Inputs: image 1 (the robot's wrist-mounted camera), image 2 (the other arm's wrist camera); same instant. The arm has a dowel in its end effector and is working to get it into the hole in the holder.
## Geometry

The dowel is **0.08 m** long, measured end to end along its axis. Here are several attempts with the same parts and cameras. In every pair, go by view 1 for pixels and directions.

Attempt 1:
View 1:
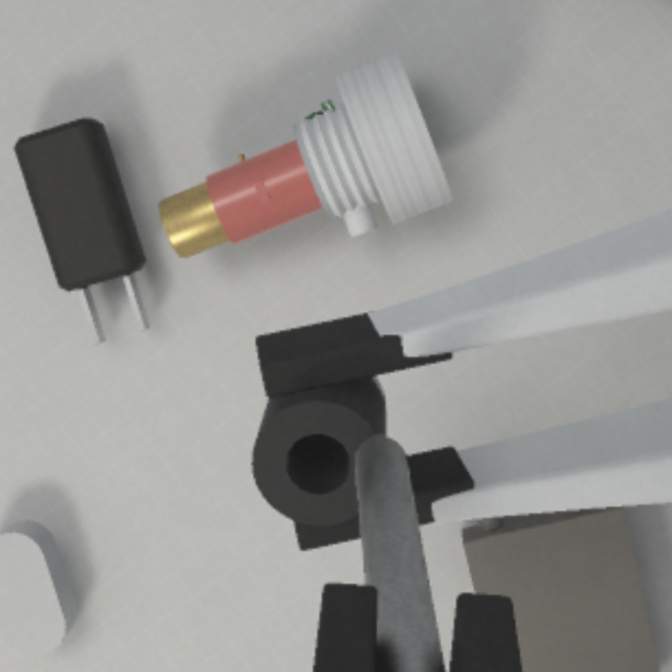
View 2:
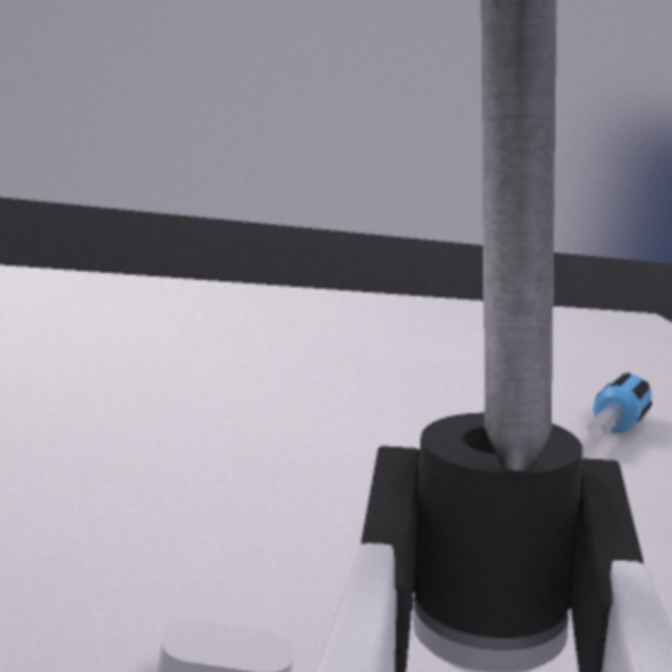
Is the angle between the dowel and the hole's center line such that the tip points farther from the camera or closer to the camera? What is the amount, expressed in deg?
Closer, 2°

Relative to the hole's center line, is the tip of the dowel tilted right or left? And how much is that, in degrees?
Left, 4°

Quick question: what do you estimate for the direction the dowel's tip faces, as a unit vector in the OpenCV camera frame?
[-0.02, -0.36, 0.93]

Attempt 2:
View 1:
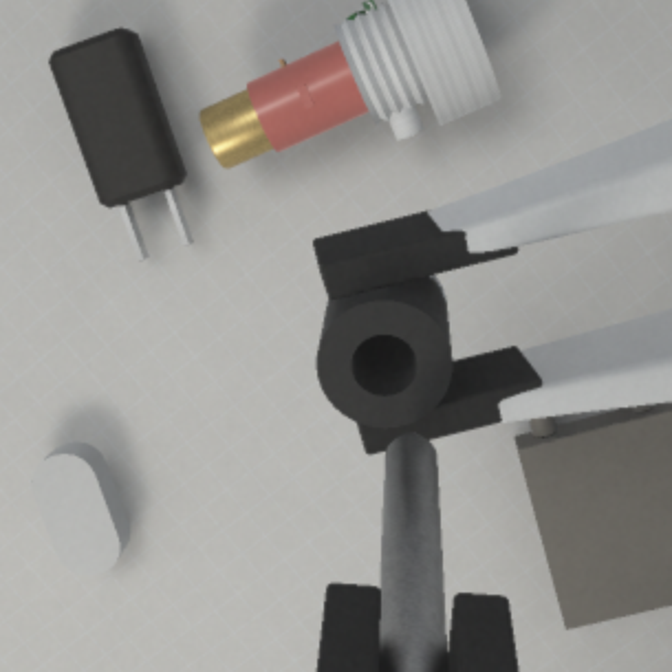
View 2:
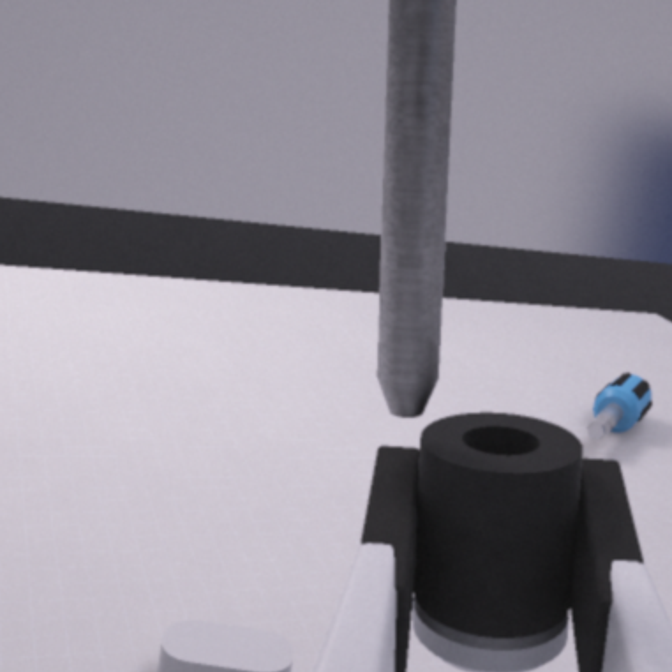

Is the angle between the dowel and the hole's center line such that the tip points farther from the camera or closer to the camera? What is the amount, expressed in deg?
0°

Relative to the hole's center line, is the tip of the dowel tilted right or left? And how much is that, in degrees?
0°

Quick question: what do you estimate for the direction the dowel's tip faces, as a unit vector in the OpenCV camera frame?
[0.06, -0.36, 0.93]

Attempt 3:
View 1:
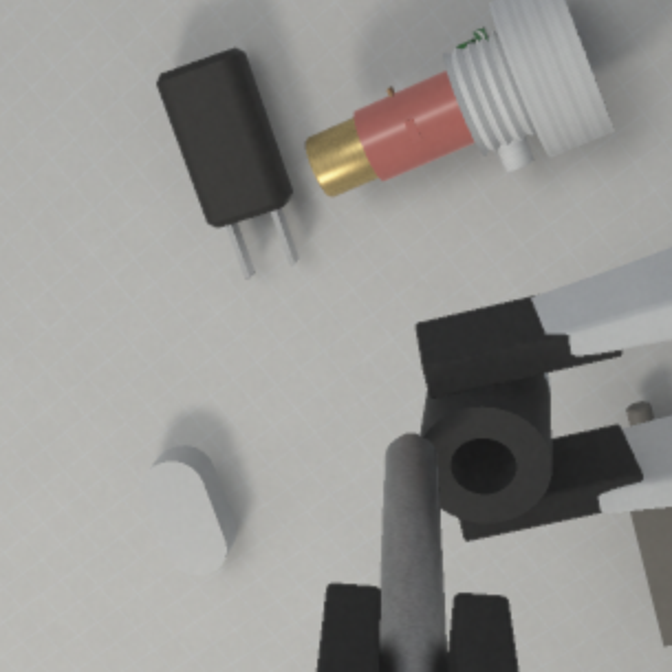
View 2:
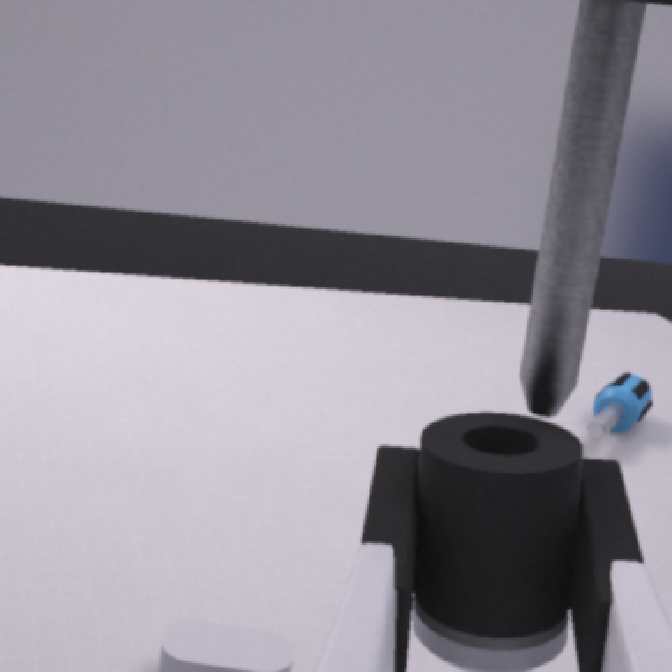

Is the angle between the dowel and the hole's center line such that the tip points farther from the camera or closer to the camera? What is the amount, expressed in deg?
Farther, 6°

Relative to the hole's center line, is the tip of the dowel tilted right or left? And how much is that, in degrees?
Left, 5°

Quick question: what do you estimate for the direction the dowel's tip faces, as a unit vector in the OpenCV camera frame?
[0.06, -0.36, 0.93]
